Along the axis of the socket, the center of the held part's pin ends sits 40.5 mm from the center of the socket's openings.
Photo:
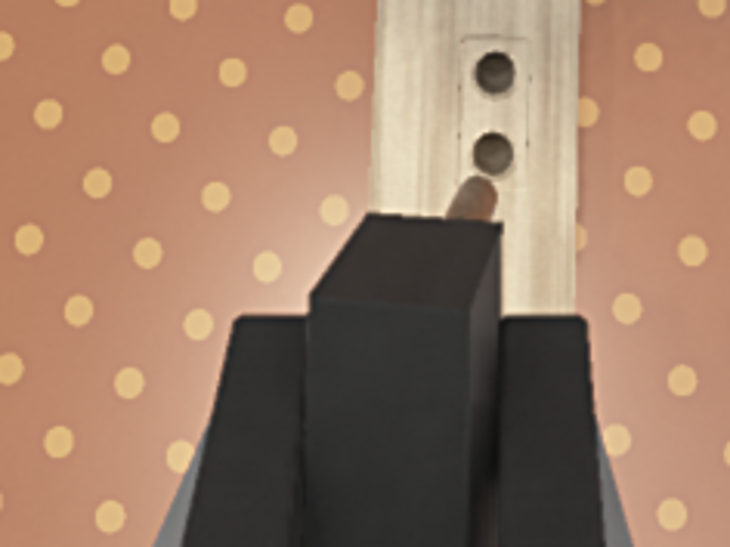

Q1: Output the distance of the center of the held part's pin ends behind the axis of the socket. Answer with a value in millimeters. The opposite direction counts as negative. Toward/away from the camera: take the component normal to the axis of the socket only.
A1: +1.7
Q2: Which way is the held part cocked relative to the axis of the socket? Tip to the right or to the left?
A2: Right
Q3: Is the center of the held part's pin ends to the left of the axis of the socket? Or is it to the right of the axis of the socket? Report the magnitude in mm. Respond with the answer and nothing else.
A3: Left, 1.6 mm
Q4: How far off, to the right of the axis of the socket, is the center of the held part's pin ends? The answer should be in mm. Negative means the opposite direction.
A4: -1.6
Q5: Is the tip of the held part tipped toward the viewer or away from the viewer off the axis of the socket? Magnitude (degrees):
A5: Away, 1 deg
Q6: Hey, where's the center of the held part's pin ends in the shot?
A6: [477, 253]
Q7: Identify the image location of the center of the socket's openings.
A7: [494, 114]
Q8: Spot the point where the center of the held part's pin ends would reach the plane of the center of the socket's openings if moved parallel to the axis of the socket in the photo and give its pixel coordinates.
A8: [483, 126]
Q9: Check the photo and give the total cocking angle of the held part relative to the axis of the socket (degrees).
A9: 10 deg
